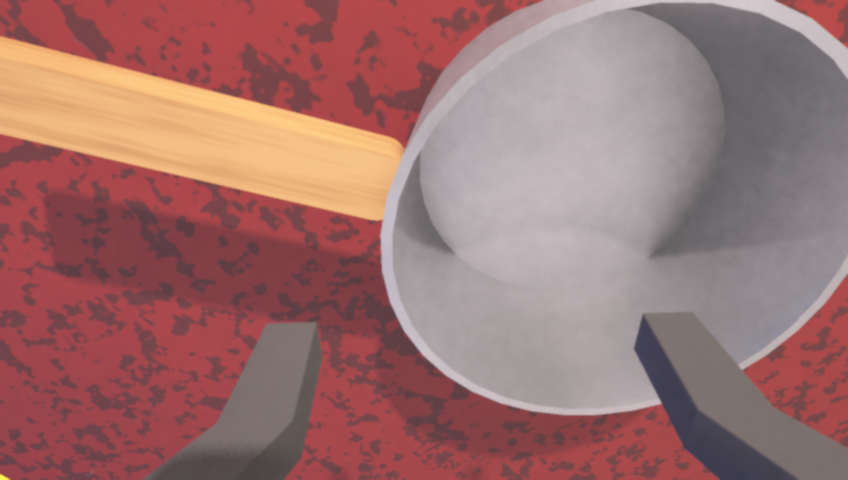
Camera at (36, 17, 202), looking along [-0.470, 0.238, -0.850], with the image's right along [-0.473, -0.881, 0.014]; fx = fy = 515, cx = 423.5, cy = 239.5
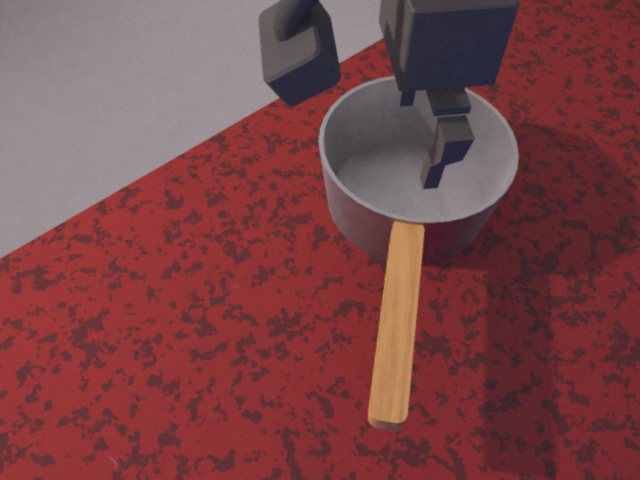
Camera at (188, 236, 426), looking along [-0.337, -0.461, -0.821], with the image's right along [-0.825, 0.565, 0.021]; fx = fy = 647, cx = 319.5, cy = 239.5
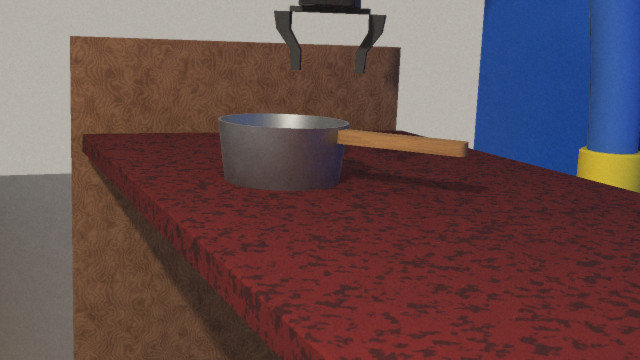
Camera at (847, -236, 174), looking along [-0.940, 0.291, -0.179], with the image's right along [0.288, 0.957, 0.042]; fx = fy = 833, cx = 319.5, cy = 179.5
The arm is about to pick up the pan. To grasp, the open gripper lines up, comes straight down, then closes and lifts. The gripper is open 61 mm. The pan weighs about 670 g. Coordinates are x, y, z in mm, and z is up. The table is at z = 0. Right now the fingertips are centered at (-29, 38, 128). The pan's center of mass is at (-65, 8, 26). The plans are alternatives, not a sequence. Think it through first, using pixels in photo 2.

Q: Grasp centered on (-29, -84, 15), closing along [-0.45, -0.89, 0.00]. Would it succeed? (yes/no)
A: Open fingertips: (303, 118) and (311, 170)
Their height above the table: 15 mm
Way in: a finger hits the pan at (320, 134).
Answer: no

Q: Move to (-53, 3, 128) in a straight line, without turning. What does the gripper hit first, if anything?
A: Path of the gripper's tip: (416, 139) to (410, 93)
Height above the table: 128 mm to 128 mm
Nothing is in the way.
Answer: Nothing
